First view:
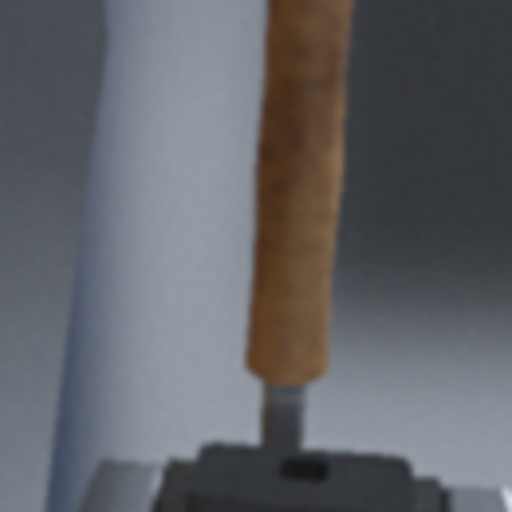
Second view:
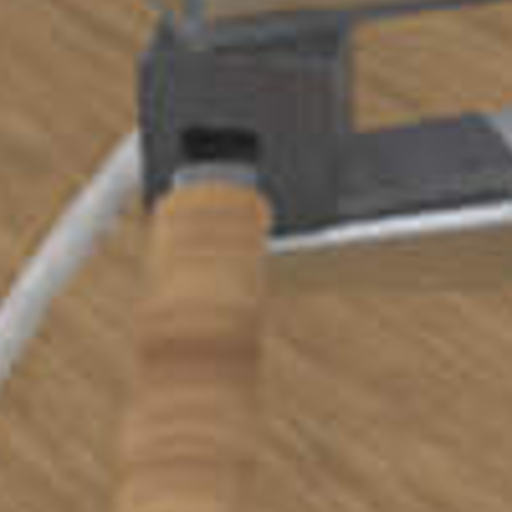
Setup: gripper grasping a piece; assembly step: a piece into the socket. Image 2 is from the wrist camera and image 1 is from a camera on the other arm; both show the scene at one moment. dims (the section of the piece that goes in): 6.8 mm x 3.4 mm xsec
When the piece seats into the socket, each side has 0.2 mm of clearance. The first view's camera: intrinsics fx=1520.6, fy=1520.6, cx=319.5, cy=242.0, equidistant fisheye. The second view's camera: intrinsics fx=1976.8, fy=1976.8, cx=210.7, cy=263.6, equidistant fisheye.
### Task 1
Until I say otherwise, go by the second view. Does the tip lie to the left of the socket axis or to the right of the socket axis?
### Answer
right
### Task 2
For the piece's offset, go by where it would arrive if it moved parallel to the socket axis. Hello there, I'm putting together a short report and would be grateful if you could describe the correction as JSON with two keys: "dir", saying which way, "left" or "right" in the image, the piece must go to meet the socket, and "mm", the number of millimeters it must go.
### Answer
{"dir": "left", "mm": 0.7}
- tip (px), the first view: (281, 433)
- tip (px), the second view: (215, 180)
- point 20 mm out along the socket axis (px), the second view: (172, 268)
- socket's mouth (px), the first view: (304, 469)
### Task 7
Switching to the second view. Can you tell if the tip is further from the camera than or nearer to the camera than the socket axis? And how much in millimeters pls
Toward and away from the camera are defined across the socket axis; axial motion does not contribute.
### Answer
1.8 mm further
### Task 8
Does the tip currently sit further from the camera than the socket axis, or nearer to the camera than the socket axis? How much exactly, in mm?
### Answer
1.8 mm further
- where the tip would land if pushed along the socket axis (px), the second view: (221, 165)
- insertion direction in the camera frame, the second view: [0.19, -0.53, 0.83]
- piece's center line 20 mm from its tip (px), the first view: (297, 178)
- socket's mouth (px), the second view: (219, 146)
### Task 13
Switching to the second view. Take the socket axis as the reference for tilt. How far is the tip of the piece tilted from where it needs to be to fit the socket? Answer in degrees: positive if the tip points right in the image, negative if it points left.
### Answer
-8°
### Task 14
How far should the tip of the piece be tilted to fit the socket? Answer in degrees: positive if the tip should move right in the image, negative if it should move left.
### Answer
+8°
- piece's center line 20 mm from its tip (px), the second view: (203, 310)
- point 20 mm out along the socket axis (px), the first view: (323, 211)
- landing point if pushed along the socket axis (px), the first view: (279, 467)
